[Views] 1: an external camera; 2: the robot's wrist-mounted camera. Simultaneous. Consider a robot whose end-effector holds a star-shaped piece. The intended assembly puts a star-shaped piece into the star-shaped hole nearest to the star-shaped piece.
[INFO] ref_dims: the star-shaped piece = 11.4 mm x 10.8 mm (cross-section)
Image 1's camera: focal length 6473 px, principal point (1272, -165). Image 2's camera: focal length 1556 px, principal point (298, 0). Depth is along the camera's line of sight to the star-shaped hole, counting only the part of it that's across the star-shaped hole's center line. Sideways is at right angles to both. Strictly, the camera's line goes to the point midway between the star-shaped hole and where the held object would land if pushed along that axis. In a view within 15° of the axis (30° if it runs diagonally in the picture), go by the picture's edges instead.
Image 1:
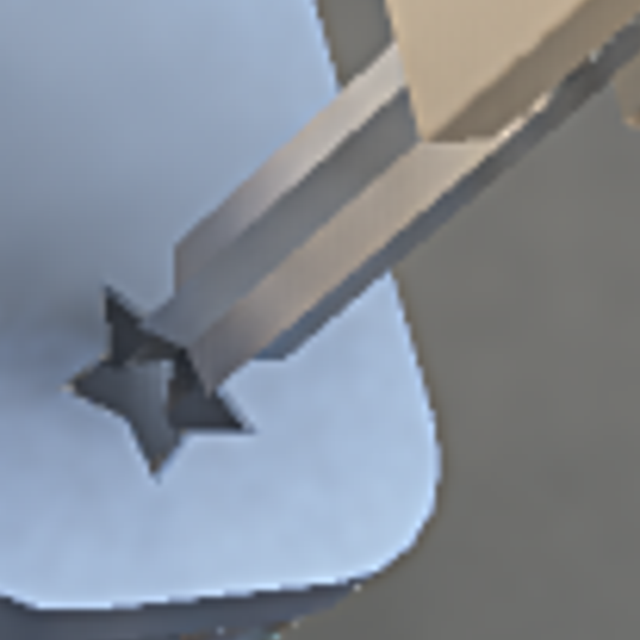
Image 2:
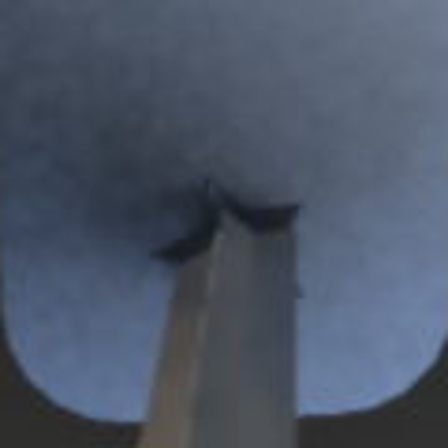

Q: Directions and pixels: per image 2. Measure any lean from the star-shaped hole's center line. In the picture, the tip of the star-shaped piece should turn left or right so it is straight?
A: left
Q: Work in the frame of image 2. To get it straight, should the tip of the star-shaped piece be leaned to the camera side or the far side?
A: Lean it 2.3° to the far side.
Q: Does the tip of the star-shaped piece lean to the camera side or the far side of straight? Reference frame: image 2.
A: It leans to the camera side, by 2.3°.
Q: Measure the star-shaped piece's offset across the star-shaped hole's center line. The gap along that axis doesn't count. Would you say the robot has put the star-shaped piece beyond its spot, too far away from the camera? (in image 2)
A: No
